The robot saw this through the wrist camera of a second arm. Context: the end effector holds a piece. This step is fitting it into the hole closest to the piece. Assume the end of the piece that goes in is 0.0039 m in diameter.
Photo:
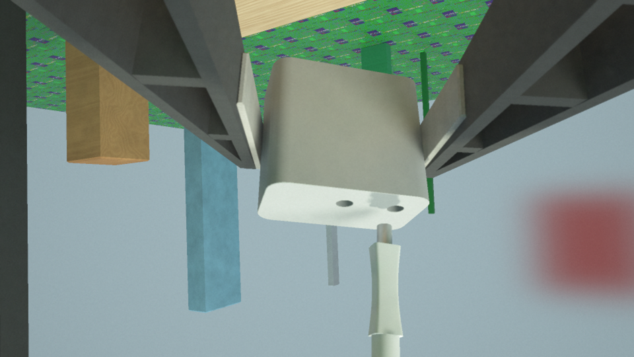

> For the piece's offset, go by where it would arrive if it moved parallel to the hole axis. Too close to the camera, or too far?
Too close.

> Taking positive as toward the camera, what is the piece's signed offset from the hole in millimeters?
+1.3 mm

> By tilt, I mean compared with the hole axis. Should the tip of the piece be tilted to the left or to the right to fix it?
The tip should be tilted to the left.

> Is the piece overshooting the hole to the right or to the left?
left

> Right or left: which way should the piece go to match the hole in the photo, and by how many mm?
Right, 3.2 mm
